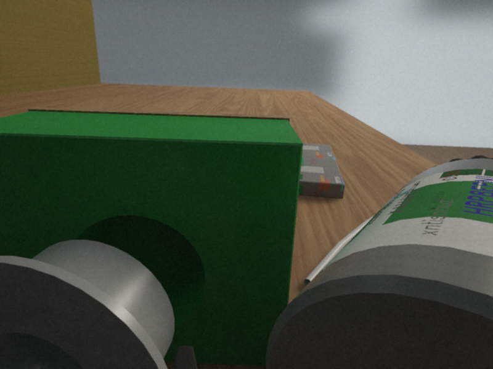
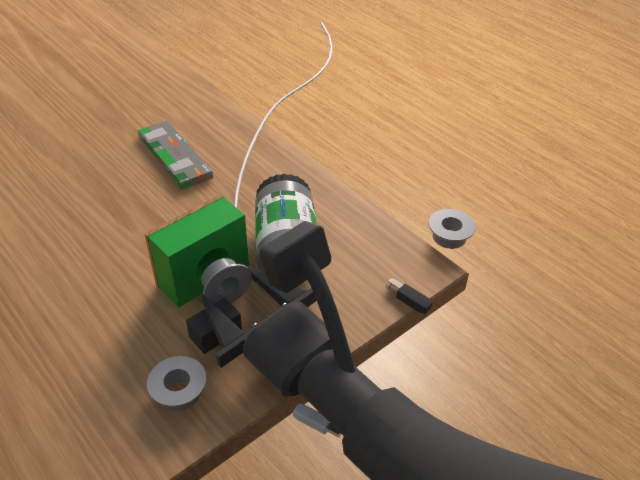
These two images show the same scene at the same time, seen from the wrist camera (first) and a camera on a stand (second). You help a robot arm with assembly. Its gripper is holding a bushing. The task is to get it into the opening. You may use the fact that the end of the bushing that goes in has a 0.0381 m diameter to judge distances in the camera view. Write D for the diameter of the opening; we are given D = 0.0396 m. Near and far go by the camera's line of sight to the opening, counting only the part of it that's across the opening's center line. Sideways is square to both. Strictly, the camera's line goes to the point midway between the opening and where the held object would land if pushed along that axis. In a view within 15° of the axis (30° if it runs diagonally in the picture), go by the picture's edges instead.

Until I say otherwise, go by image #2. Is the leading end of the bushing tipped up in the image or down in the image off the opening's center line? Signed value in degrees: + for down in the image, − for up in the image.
-8
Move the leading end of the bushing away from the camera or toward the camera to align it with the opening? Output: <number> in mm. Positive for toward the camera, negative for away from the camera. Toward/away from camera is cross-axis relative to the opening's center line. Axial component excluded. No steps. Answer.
-4
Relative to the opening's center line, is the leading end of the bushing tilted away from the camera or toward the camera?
Away
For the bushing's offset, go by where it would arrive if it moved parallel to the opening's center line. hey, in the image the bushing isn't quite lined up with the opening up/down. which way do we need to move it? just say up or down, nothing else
up
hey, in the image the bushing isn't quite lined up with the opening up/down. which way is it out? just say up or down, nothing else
down
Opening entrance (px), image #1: (136, 277)
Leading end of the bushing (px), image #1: (98, 310)
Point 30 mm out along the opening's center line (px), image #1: (90, 366)
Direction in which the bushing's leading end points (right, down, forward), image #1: [0.16, -0.33, 0.93]
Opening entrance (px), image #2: (212, 264)
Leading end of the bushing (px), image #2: (219, 273)
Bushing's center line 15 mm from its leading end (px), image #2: (226, 283)
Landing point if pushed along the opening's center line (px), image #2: (209, 264)
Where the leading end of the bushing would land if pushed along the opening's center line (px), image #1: (122, 270)
